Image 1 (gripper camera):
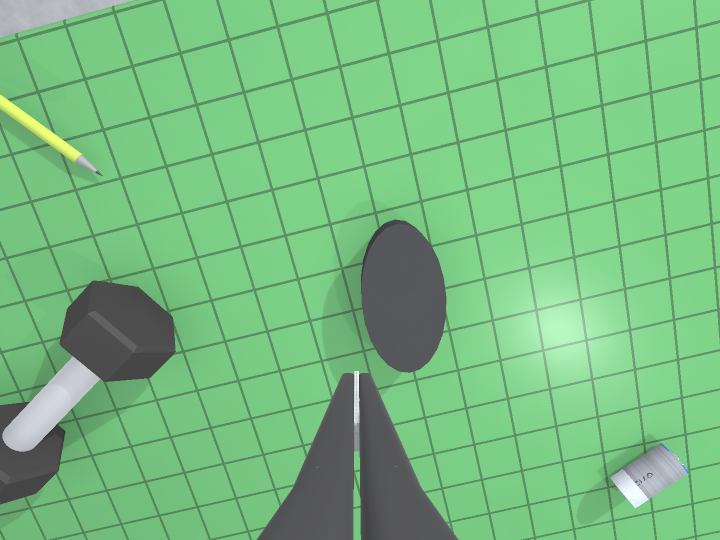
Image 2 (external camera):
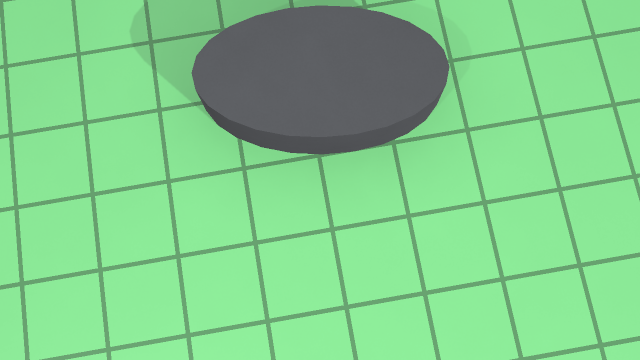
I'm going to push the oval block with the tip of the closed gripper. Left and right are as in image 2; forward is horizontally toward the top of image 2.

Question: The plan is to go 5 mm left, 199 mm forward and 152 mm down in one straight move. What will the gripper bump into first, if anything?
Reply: The dumbbell
